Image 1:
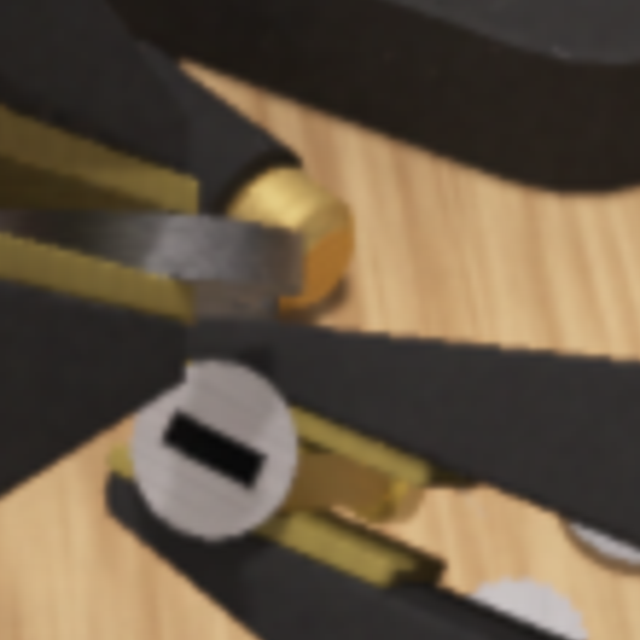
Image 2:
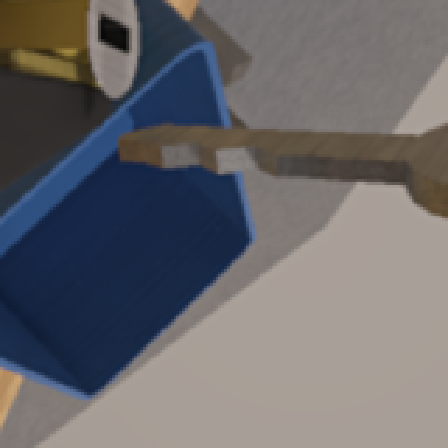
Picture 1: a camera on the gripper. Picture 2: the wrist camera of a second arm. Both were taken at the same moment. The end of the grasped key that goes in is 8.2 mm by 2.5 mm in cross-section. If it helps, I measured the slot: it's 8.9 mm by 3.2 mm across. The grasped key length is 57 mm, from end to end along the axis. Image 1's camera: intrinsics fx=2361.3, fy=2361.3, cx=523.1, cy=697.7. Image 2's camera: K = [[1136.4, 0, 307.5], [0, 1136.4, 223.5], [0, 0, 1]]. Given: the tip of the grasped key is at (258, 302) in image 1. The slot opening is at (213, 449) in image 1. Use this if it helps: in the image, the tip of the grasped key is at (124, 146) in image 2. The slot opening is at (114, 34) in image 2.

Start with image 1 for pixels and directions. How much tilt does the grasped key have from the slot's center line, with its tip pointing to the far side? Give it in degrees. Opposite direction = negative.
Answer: 7.5

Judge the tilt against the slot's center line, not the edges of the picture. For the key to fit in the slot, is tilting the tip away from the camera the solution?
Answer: No

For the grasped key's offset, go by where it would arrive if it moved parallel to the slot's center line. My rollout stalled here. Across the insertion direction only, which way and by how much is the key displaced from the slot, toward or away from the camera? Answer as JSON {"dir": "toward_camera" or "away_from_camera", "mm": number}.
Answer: {"dir": "toward_camera", "mm": 3}

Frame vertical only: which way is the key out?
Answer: Toward the top

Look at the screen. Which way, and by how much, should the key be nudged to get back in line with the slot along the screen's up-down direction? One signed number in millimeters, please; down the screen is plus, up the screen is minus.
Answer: +12 mm

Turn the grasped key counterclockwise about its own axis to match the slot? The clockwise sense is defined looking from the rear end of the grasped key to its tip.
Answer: no

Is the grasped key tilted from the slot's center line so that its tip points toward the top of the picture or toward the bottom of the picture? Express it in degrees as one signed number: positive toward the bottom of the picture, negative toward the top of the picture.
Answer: 0.0

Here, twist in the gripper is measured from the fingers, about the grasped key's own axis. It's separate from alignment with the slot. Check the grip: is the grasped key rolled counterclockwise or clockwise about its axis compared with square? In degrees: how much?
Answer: counterclockwise, 0.1°

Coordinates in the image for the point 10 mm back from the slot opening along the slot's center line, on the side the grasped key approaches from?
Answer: (169, 447)

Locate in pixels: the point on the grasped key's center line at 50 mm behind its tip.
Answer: (90, 251)

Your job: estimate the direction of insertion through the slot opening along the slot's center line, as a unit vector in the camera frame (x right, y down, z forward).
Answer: [0.22, -0.08, 0.97]

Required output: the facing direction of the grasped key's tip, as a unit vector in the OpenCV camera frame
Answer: [0.09, -0.11, 0.99]

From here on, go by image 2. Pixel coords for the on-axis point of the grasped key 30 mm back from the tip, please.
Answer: (379, 158)

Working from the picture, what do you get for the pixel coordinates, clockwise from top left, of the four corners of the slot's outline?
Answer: (98, 11), (130, 28), (128, 55), (97, 41)

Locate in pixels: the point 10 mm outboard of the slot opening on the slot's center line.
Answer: (199, 33)

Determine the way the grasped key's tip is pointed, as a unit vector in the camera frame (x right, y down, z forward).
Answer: [-0.93, -0.07, 0.35]

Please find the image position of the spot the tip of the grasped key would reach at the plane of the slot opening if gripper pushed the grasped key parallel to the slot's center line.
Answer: (114, 145)

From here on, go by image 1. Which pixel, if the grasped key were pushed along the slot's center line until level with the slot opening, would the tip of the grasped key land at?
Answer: (264, 304)
